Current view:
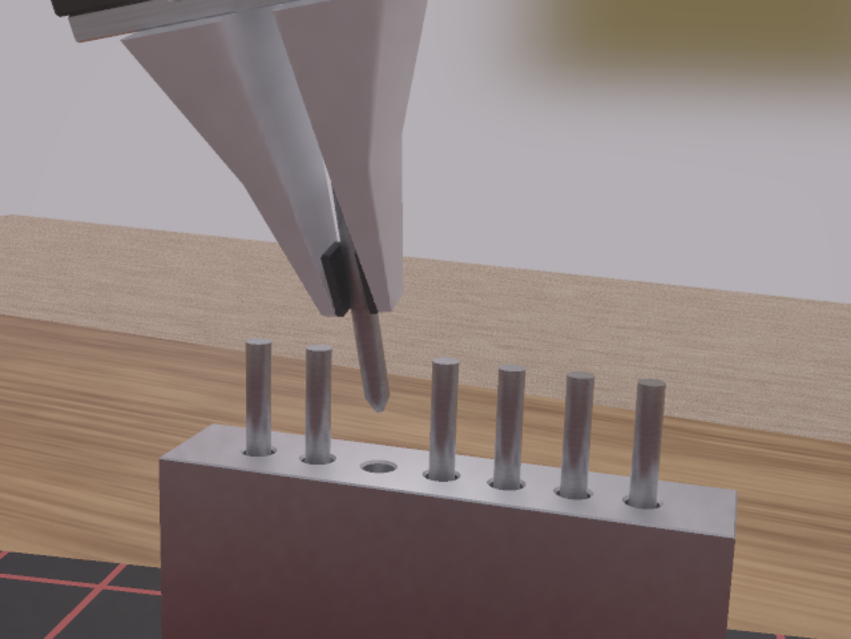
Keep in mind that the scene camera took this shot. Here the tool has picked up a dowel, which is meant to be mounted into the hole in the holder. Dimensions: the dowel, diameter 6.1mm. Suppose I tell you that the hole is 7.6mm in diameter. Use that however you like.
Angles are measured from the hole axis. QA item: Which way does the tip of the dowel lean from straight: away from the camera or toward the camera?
The tip leans 3° toward the camera.
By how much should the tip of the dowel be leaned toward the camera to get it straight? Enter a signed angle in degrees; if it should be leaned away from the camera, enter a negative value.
-3°
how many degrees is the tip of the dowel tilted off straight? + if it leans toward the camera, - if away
+3°
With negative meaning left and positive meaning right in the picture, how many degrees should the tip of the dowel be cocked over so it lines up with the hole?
-10°
